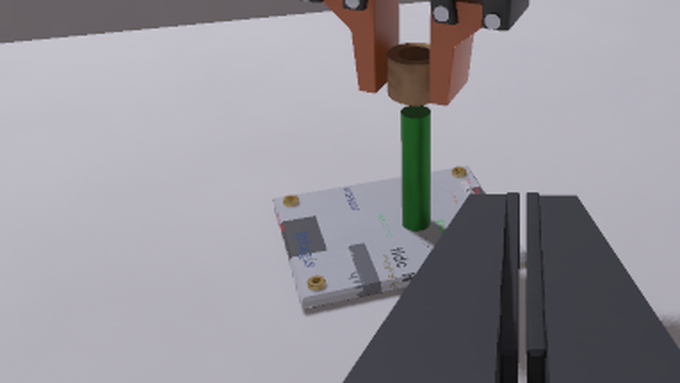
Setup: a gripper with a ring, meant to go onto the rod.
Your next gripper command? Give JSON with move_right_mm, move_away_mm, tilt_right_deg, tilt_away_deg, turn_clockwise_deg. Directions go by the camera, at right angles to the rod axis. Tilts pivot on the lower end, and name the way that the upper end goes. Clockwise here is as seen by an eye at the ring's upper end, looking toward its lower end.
{"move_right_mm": 0.0, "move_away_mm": -0.1, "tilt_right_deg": 0, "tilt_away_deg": 0, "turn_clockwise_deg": 0}

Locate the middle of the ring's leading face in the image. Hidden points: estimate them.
(415, 93)

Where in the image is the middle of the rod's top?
(415, 111)

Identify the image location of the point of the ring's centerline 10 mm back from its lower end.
(415, 64)

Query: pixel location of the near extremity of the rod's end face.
(415, 118)

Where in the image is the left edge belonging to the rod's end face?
(400, 111)

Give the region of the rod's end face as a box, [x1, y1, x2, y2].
[400, 104, 430, 118]

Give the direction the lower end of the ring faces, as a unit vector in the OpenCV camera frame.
[-0.04, 0.91, 0.42]

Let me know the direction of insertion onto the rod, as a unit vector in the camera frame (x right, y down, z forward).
[-0.04, 0.91, 0.42]

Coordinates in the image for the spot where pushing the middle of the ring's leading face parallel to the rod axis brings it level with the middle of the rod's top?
(415, 111)

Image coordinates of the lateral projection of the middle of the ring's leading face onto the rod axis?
(415, 93)

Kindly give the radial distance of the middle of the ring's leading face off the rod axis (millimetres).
0.1 mm
